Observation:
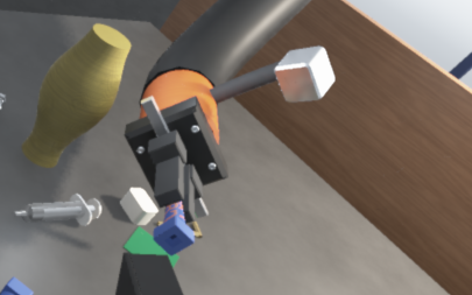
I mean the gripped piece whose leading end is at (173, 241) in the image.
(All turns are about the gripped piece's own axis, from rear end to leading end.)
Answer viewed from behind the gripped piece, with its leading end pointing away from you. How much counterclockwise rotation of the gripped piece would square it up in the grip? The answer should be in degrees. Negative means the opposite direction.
17
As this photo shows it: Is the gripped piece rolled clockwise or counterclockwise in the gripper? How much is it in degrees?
17 deg counterclockwise
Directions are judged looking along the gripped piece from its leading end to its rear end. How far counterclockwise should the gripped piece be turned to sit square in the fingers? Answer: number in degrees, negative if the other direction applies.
-17
